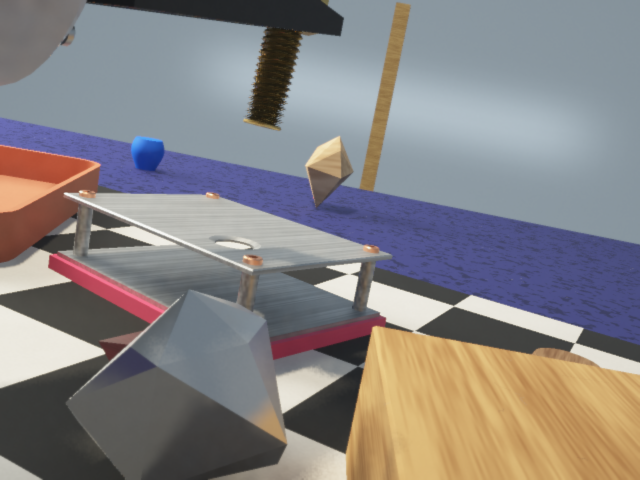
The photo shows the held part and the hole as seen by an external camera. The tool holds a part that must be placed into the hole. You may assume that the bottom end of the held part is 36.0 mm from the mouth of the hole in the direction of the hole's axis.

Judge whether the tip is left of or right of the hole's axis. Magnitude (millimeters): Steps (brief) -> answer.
Tip at (261, 126), hole at (235, 242)
Gap along the axis ≈ 36.0 mm
Pushed straight in, it lands at (242, 243)
Its miss has a component of 7.3 px right
Scale that way ≈ 3.29 px/mm
Offset = 7.3 / 3.29 = 2.2 mm
So: 2.2 mm right

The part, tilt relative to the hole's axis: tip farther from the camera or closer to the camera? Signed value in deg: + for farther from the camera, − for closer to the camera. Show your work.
If it were straight, the part would be seen about 87° from end-on
It's seen about 92° from end-on
Its tail end leans 92 - 87 = 5° farther from the camera, so its tip points closer to the camera
So: -5

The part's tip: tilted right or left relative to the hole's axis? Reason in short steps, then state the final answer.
Tip at (261, 126)
20 mm back along its center line: (277, 59)
If it were straight, that would be at (273, 57)
The difference has a component of 4.5 px right
At about 3.46 px/mm, that's 4.5 / 3.46 = 1.3 mm
Its tail end leans asin(1.3 / 20) = 4° that way, so its tip points left
So: Left

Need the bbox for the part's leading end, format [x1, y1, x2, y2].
[242, 121, 280, 131]

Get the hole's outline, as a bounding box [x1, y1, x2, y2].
[215, 236, 254, 247]

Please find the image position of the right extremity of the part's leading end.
(280, 131)

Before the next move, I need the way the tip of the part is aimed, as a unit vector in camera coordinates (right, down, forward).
[-0.24, 0.96, 0.11]
